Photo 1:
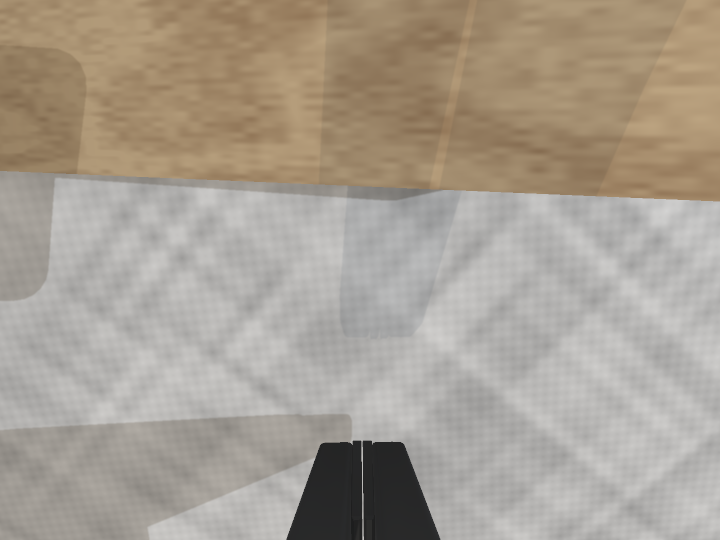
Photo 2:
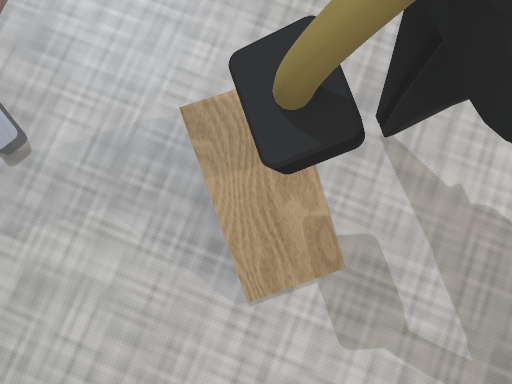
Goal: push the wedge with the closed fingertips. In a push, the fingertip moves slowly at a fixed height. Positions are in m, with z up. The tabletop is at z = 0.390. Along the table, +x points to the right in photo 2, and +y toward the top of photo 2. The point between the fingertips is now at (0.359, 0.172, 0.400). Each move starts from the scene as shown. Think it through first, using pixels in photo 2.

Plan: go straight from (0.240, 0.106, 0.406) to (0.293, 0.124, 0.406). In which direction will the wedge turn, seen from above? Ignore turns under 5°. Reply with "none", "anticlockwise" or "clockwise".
Center of mass: (257, 168)
Path: (176, 238) to (271, 205)
Looking along the push, its line passes 0.023 m right of the center of mass.
Pushing on the right turns it counterclockwise.
Answer: anticlockwise

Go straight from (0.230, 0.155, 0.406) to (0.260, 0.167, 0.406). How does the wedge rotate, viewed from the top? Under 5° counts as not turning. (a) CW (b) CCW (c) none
Center of mass: (257, 168)
Path: (160, 150) to (213, 129)
Looking along the push, its line passes 0.030 m left of the center of mass.
Pushing on the left turns it clockwise.
Answer: a

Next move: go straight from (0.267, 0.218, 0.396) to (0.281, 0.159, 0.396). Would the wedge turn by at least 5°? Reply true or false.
Center of mass: (257, 168)
Path: (228, 55) to (250, 148)
Looking along the push, its line passes 0.001 m right of the center of mass.
That leaves almost no lever to turn it.
Answer: false
